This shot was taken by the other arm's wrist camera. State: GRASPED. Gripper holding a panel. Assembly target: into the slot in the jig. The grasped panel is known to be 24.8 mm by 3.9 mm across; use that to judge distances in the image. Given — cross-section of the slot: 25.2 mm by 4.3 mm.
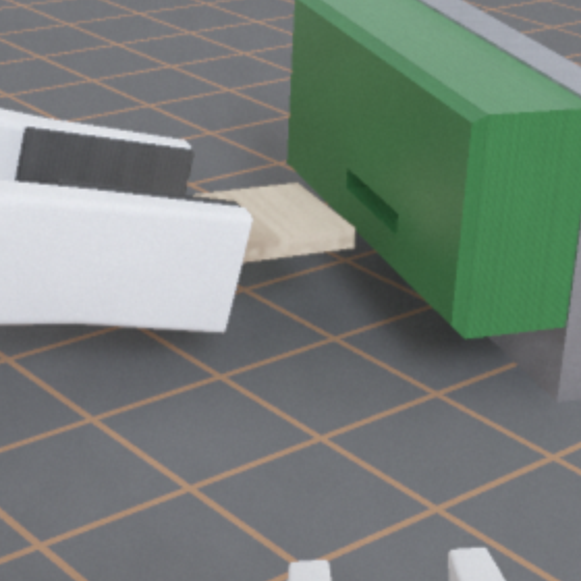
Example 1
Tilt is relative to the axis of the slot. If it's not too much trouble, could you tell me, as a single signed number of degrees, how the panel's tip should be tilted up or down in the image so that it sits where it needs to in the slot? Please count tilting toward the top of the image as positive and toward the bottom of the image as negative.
-1.9°
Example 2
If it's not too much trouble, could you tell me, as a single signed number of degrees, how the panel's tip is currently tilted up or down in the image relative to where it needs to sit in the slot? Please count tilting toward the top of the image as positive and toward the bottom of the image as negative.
+1.9°
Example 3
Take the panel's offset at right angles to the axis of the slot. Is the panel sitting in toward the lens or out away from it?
out
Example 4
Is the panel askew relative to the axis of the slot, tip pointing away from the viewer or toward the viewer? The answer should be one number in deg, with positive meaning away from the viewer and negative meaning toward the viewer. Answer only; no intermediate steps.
4.8
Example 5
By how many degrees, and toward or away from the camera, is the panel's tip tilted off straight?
4.8 degrees, away from the camera.
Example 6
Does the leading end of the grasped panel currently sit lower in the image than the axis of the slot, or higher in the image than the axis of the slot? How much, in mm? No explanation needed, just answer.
1.8 mm lower
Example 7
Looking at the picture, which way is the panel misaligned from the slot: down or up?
Down
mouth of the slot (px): [371, 200]
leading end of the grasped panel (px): [325, 214]
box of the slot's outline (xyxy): [345, 167, 398, 235]
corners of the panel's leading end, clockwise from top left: [298, 182], [355, 227], [354, 247], [297, 201]
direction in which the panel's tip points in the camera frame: [0.90, -0.14, 0.40]
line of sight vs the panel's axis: 64.7°
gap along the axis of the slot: 7.6 mm
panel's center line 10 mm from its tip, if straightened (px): [275, 218]
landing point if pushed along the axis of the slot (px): [362, 210]
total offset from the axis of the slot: 5.1 mm
